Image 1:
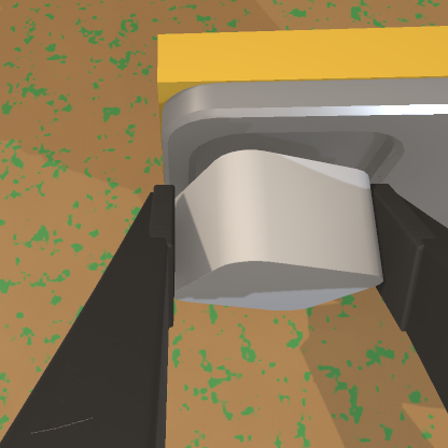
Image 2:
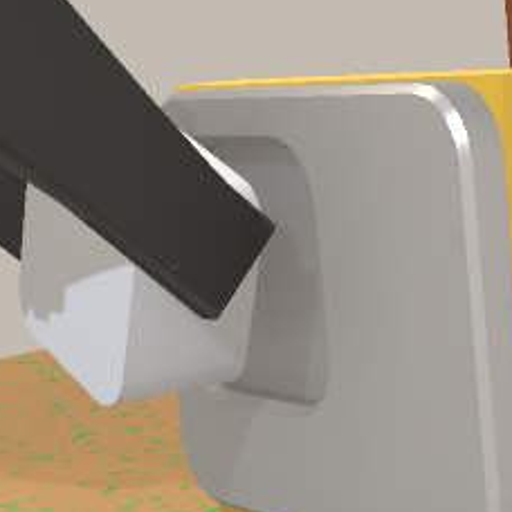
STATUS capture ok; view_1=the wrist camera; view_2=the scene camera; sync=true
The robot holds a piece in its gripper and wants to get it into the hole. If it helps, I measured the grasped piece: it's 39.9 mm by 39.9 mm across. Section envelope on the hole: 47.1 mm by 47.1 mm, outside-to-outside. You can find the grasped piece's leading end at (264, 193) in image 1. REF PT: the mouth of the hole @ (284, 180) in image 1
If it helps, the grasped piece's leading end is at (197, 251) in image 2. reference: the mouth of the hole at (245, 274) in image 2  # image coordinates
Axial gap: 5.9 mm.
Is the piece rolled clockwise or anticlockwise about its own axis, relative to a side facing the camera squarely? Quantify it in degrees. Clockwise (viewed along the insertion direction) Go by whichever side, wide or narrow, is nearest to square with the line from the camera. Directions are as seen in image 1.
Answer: clockwise, 32°
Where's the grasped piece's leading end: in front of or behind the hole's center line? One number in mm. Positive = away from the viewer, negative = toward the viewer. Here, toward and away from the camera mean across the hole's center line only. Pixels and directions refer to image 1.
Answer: -5.9
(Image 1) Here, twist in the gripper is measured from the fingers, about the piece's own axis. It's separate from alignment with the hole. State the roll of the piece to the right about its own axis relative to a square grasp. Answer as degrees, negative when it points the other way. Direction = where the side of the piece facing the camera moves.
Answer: 23
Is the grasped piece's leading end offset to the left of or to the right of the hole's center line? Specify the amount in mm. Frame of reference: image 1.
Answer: left, 5.4 mm
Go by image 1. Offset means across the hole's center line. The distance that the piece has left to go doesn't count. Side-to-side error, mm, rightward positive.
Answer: -5.4 mm
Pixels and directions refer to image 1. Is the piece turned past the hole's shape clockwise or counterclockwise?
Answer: clockwise
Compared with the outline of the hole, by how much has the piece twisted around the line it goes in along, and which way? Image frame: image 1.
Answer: Clockwise, 23°.
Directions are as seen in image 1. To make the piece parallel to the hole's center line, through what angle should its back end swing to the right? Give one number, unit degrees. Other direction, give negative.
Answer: 0
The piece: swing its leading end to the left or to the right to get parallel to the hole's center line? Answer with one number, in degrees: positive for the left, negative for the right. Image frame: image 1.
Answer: 0
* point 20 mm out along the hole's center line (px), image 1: (290, 251)
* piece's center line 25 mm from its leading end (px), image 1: (270, 288)
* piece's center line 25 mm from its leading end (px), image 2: (75, 270)
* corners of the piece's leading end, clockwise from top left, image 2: (155, 109), (268, 198), (240, 396), (134, 298)
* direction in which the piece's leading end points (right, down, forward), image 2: [0.80, -0.15, 0.58]
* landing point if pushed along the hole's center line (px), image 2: (224, 246)
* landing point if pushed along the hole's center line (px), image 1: (263, 172)
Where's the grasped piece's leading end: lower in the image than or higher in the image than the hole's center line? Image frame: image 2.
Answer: higher
